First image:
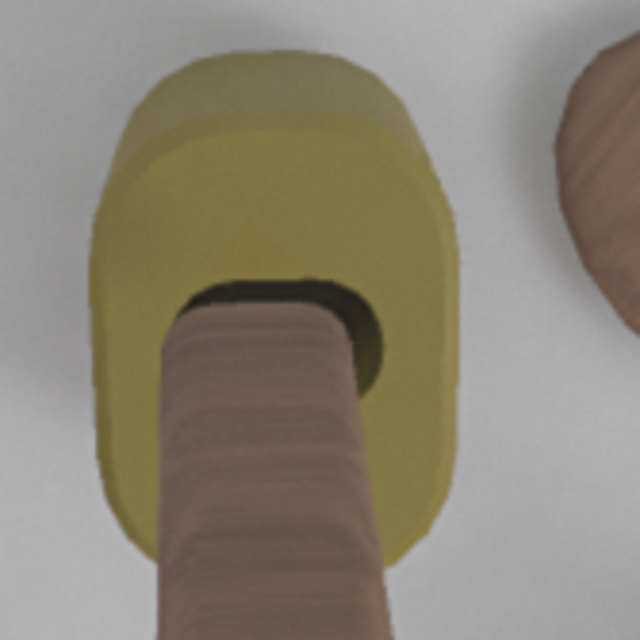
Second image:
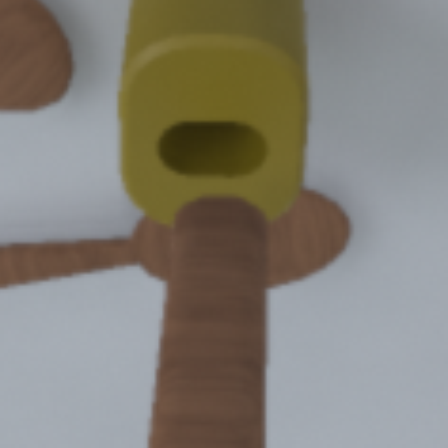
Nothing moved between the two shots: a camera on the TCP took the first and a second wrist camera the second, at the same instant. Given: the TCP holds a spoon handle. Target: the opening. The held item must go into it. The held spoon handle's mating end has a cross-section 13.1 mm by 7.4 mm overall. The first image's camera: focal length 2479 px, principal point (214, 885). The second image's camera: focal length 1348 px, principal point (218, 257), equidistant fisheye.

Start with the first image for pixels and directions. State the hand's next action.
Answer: Swing the spoon handle's rear end 9 degrees toward the top of the picture, pivoting on its leading end. Shift the spoon handle 2 mm right and 3 mm toward the bottom of the picture. Then guide it straight in.
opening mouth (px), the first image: (275, 349)
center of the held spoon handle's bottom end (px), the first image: (254, 333)
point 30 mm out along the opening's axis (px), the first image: (280, 458)
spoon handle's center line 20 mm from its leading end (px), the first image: (262, 454)
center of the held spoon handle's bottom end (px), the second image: (221, 208)
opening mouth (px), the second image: (212, 149)
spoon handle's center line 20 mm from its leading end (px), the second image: (216, 289)
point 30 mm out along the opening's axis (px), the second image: (207, 294)
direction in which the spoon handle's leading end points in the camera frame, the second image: [0.03, -0.55, 0.83]
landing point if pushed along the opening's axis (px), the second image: (222, 167)
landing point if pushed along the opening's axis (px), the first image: (253, 305)
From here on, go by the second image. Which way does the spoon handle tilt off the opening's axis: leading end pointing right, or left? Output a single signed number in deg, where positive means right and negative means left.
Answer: 1
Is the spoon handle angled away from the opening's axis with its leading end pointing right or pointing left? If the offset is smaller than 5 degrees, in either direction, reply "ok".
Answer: ok
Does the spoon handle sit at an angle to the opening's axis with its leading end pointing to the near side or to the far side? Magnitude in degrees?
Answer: far side, 9 degrees
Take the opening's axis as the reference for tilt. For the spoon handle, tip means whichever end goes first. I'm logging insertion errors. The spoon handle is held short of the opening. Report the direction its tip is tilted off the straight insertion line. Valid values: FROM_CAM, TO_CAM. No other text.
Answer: FROM_CAM
